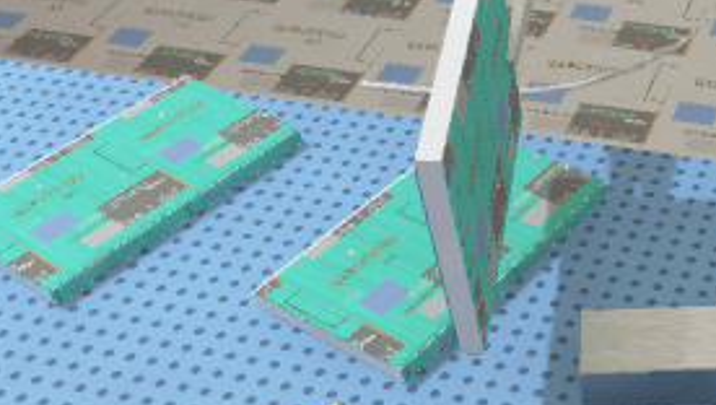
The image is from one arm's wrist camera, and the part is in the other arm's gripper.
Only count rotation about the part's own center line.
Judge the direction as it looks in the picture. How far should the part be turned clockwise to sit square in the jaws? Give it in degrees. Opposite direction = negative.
4
